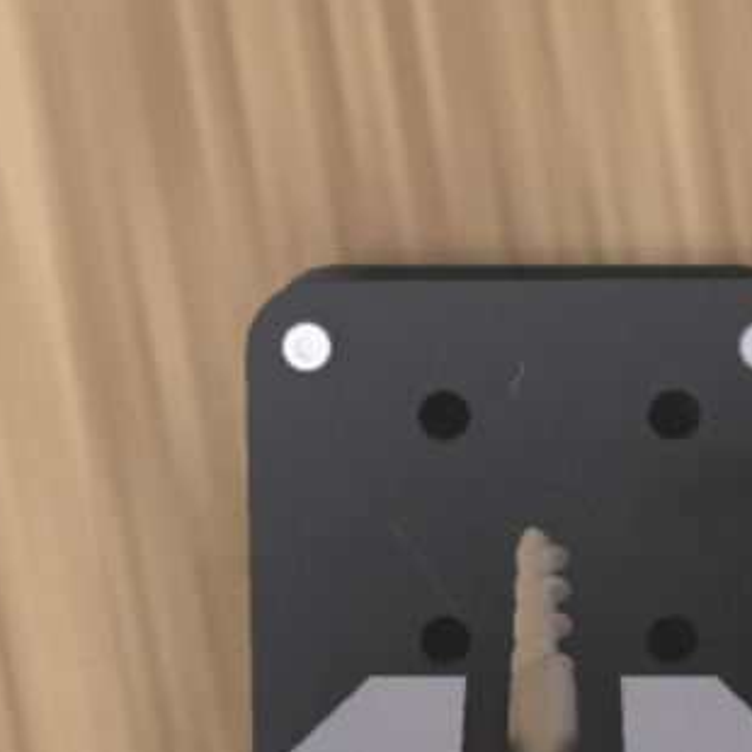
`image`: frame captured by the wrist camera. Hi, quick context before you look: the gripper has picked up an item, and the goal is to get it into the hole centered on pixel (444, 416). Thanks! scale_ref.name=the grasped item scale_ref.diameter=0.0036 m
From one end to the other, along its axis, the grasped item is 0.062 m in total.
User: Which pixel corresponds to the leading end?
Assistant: (542, 549)
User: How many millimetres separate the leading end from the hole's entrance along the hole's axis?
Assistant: Hard to tell when looking along the axis: probably 21 to 41 mm. A look from the side would settle it.
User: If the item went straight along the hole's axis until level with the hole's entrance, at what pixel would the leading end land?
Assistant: (542, 463)
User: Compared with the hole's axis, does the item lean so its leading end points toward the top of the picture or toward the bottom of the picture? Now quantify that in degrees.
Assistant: Up, 1°
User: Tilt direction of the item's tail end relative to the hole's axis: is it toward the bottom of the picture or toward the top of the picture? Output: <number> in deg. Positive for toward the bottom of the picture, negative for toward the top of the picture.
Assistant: +1
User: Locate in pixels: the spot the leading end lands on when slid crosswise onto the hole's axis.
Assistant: (422, 492)
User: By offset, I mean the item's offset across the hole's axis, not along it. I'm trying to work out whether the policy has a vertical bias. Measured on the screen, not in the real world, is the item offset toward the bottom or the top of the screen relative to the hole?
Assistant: Bottom
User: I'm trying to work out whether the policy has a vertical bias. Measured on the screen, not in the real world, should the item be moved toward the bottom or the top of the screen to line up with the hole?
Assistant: Top
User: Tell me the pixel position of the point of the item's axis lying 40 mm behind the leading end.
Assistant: (543, 720)
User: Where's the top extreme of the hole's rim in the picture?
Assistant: (444, 390)
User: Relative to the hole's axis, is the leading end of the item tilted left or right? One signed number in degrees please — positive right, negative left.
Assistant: 0
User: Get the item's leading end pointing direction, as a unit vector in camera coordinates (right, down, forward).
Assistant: [0.00, -0.13, 0.99]
